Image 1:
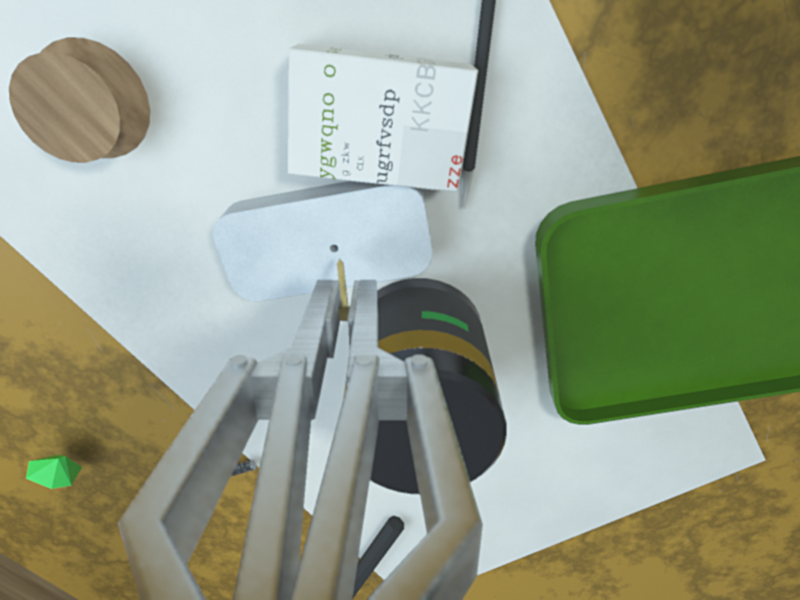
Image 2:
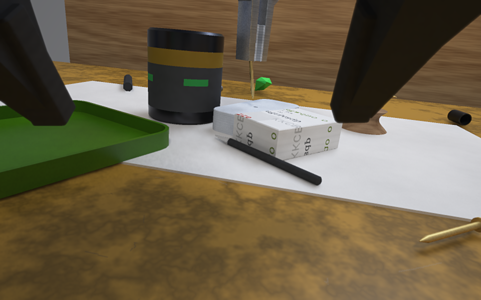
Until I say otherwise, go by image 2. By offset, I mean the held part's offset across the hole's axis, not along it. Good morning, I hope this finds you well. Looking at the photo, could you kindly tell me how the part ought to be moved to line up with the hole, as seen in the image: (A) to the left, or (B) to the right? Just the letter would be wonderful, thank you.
B
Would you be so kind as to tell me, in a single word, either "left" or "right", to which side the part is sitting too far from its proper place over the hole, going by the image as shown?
left
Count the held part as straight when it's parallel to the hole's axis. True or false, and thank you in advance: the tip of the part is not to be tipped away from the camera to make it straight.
True
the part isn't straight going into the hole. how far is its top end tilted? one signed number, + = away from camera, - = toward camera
-3°
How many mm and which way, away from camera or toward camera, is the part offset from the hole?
1 mm toward the camera.
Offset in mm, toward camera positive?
1 mm
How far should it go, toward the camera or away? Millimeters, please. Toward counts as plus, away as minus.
-1 mm
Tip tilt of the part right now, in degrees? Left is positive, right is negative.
-9°
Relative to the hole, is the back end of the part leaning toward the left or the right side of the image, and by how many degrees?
Toward the left side, 9 degrees
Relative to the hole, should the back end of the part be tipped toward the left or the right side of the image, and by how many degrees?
Toward the right side, 9 degrees
